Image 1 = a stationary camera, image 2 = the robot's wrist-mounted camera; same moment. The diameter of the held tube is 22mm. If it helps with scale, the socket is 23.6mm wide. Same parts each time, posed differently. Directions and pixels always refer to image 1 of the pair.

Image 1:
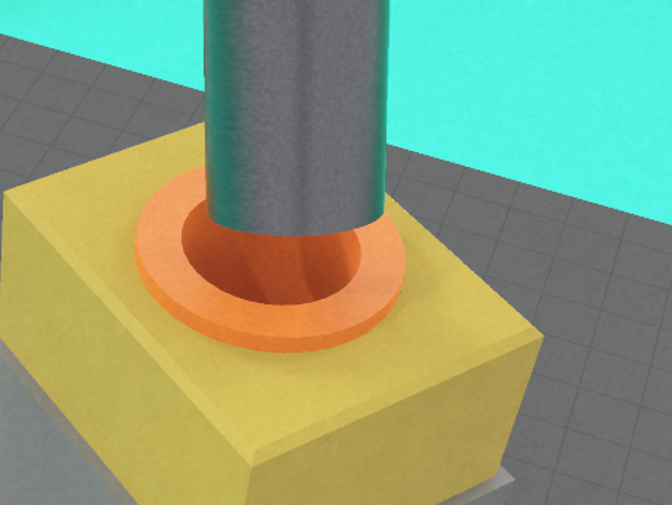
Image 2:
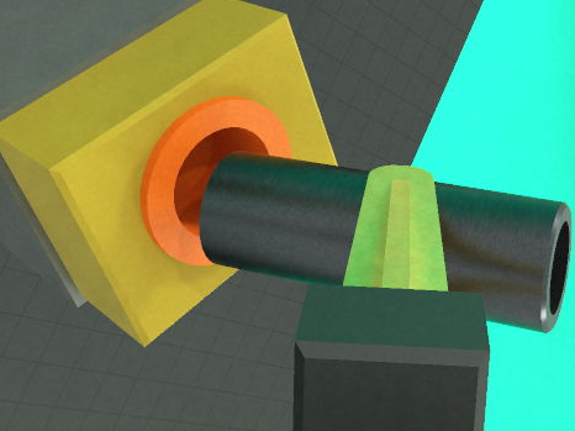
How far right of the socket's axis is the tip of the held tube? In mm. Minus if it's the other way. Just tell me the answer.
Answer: 2.1
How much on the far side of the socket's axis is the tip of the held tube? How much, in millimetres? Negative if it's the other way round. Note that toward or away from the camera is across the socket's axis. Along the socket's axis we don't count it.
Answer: -5.2
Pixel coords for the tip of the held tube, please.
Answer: [294, 209]
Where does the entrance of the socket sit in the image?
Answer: [271, 243]
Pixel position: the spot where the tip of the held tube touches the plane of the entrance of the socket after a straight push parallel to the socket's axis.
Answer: [282, 272]
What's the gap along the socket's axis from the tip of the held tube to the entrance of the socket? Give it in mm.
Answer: 10.5 mm

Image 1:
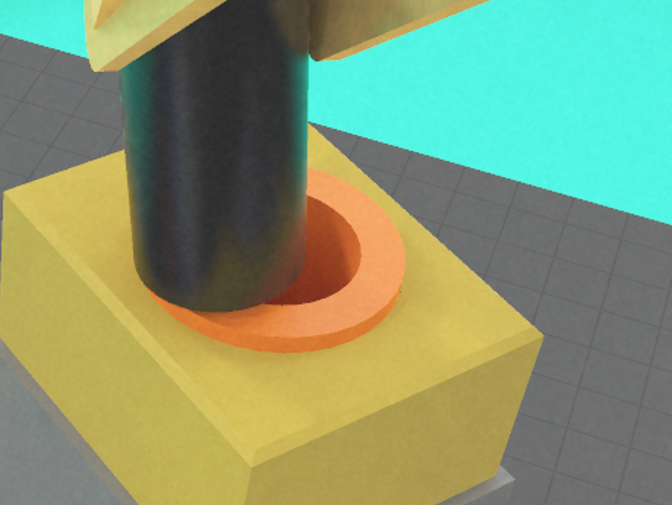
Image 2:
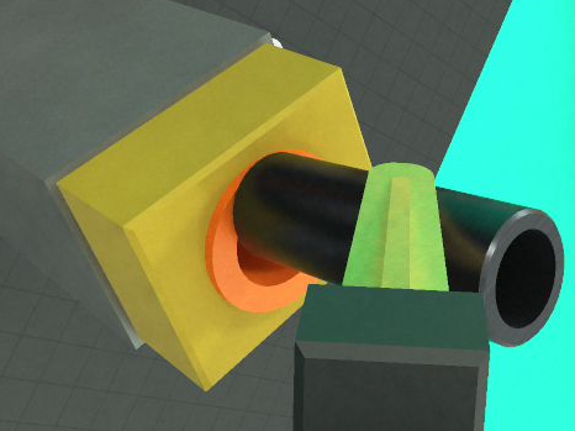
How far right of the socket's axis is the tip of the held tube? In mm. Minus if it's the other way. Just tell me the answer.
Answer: -6.4
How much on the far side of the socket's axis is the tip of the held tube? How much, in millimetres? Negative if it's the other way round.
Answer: -5.4
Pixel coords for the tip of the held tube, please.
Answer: [219, 252]
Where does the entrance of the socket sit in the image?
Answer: [271, 243]
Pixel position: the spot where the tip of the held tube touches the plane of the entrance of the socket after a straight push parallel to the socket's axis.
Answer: [217, 262]
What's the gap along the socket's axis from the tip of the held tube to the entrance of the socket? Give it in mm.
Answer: 1.7 mm
